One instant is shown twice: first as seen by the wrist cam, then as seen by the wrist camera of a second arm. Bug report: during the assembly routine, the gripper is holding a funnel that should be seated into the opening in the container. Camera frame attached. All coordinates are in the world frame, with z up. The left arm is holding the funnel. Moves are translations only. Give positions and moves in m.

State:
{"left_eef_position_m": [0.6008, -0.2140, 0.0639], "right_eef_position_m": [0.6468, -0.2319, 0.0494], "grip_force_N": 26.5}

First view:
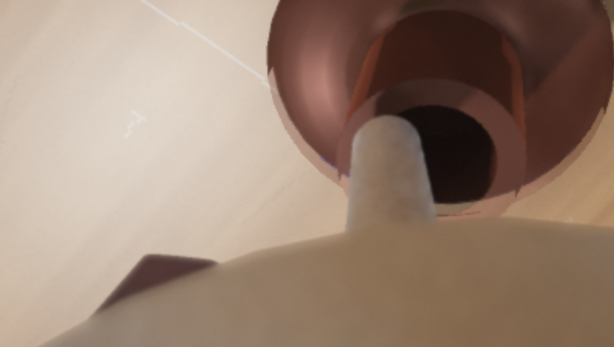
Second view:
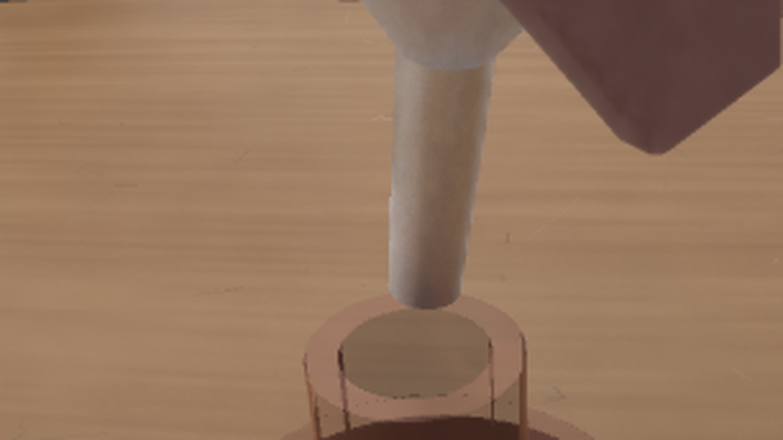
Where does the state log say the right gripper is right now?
[0.6468, -0.2319, 0.0494]

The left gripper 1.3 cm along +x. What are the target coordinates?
[0.6138, -0.2140, 0.0639]

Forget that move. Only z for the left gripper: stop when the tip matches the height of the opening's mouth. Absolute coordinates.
[0.6008, -0.2140, 0.0607]
